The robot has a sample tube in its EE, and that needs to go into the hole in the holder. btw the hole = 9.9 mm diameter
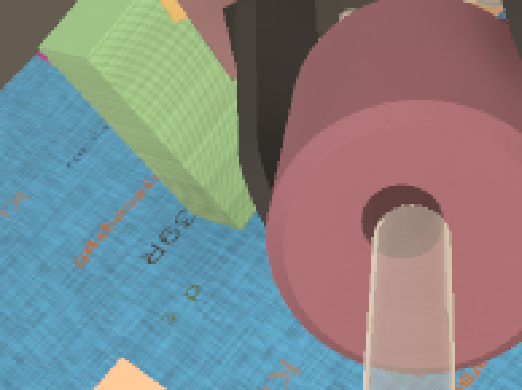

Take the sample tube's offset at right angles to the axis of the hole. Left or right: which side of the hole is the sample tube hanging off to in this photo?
right
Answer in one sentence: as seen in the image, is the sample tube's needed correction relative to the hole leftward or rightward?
Its needed correction is leftward.
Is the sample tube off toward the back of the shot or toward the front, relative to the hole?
Toward the front
